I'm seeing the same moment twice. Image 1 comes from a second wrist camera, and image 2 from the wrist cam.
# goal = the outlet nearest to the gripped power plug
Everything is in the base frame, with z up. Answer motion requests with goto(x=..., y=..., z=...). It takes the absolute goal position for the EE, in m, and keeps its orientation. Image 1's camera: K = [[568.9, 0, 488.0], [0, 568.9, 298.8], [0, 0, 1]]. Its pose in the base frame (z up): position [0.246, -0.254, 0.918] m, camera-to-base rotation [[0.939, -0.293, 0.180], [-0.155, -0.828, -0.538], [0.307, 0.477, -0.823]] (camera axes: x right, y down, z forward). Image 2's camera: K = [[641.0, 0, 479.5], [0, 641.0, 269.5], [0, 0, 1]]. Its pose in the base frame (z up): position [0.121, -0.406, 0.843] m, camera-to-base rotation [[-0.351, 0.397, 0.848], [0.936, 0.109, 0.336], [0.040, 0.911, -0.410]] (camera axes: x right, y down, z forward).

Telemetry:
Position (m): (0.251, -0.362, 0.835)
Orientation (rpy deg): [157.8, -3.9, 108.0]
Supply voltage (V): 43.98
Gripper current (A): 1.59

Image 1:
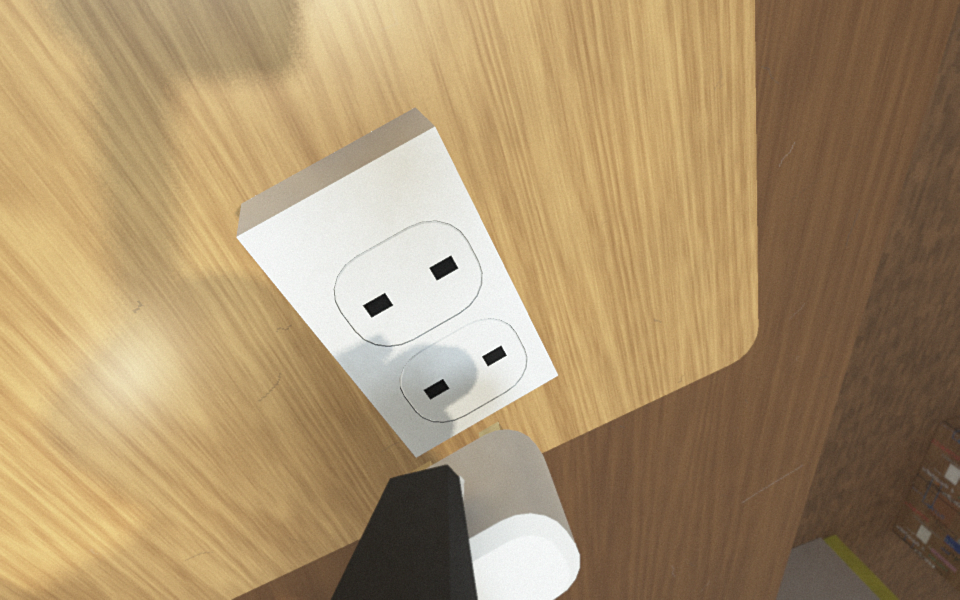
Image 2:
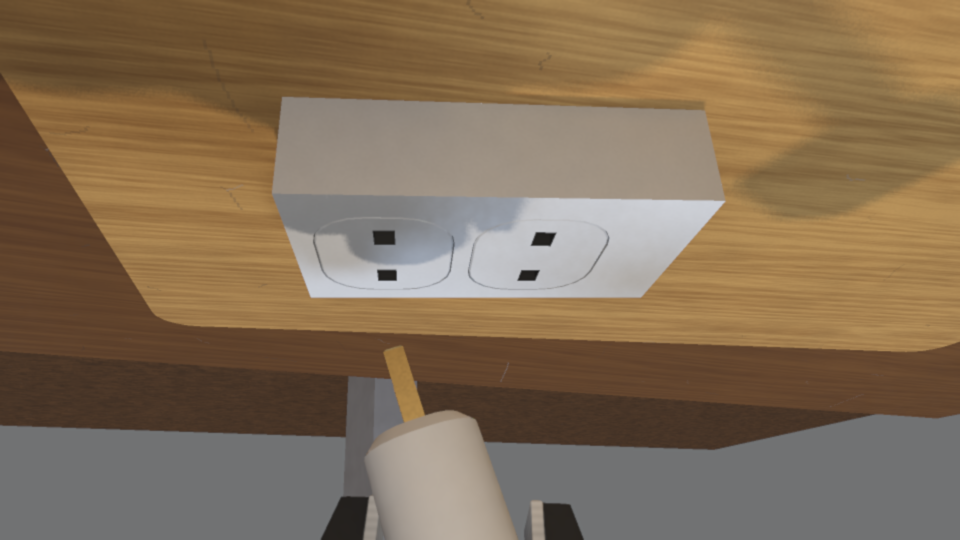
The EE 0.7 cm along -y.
goto(x=0.251, y=-0.369, z=0.835)

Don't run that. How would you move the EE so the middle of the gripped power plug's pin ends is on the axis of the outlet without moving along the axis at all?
goto(x=0.262, y=-0.363, z=0.835)
